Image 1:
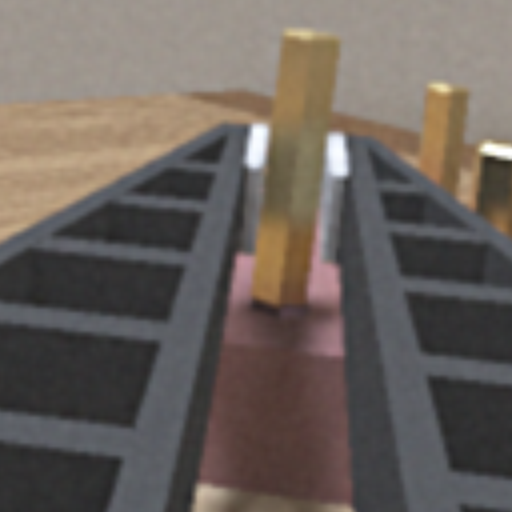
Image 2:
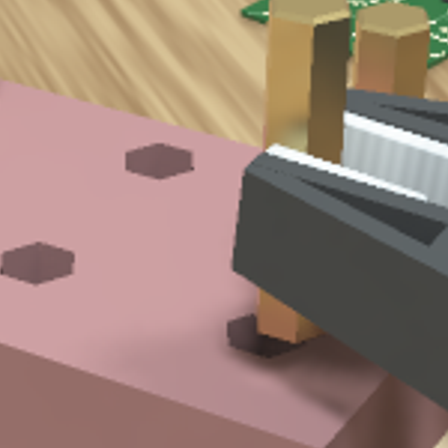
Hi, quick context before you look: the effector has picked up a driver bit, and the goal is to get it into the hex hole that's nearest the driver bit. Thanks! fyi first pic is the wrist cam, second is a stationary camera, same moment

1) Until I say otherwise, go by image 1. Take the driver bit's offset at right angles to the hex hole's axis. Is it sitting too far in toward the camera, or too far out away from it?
Too far in toward the camera

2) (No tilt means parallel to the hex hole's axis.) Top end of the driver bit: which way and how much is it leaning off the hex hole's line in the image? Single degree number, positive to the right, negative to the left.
2°
